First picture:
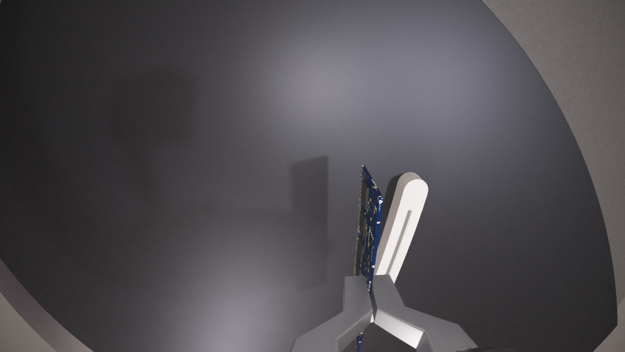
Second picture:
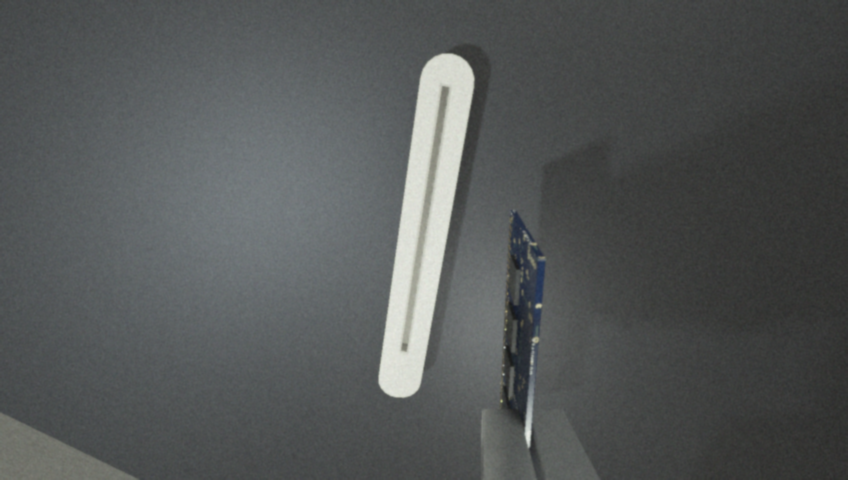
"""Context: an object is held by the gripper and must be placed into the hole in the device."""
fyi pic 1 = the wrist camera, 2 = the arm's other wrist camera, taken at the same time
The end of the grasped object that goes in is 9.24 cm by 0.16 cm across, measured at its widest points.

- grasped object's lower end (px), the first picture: [357, 247]
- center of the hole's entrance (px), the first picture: [388, 271]
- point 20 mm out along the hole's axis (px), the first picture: [395, 291]
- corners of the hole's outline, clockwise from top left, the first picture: [407, 213], [411, 213], [371, 314], [369, 314]
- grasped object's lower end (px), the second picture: [504, 350]
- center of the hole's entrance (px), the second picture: [422, 233]
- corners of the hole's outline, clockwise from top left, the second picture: [441, 91], [448, 92], [407, 349], [401, 348]
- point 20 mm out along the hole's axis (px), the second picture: [420, 256]
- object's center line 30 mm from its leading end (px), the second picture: [522, 420]
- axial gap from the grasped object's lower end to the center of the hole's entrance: 17.1 mm
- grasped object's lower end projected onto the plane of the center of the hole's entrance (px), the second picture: [497, 322]
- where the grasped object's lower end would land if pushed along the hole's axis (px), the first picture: [353, 231]
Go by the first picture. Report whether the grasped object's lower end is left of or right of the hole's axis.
left
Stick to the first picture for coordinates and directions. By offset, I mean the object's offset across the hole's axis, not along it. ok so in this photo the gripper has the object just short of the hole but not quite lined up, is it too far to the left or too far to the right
too far to the left
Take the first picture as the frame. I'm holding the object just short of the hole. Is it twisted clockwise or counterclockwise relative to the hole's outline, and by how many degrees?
Counterclockwise, 9 degrees.
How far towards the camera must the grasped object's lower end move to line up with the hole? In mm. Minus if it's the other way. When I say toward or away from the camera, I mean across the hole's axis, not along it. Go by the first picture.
-40.0
